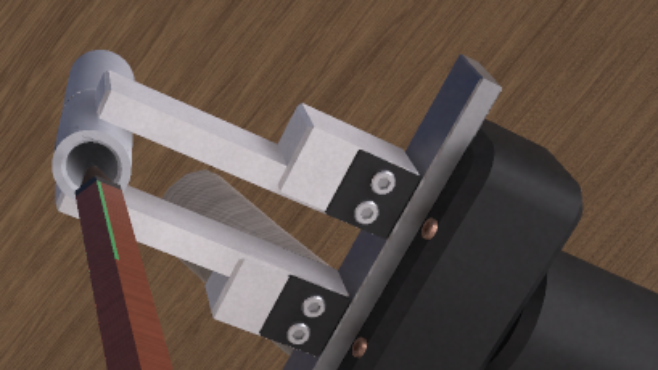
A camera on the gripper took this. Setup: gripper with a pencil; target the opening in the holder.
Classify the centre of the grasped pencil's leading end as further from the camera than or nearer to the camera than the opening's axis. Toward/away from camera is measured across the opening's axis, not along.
nearer
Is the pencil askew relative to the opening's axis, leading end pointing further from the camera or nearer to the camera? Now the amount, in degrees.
further, 4°
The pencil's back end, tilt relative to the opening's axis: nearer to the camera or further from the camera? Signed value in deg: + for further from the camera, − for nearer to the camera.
-4
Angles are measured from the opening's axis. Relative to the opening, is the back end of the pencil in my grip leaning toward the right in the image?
Yes
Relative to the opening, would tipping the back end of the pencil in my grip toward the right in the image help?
No
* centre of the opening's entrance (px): (91, 168)
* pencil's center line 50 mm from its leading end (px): (111, 249)
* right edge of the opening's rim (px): (117, 172)
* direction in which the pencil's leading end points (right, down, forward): [-0.23, -0.47, 0.85]
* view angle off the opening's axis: 20°
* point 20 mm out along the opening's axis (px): (87, 203)
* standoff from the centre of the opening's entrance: 3 mm
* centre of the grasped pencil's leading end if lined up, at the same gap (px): (91, 172)
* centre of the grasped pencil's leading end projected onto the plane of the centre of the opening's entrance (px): (91, 160)
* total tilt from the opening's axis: 7°
